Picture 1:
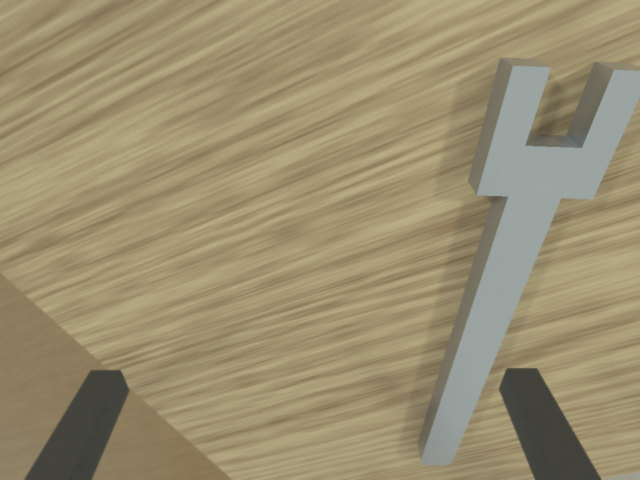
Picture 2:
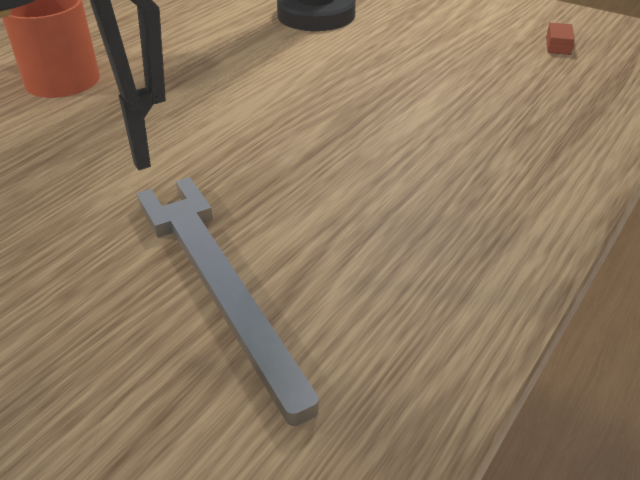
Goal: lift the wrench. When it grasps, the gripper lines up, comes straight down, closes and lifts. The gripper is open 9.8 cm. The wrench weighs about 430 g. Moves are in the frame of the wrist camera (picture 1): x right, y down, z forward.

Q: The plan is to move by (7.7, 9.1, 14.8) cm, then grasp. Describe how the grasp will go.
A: It swings in the fingers, since they grip too far from its center of mass.

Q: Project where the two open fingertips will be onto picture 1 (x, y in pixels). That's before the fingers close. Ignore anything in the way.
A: (363, 449) and (525, 449)

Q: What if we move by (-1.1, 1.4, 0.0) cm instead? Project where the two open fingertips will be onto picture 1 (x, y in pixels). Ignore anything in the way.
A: (82, 434) and (458, 433)

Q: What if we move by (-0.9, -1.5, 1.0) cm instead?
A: (110, 317) and (456, 315)

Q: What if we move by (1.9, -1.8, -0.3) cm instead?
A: (196, 313) and (583, 311)
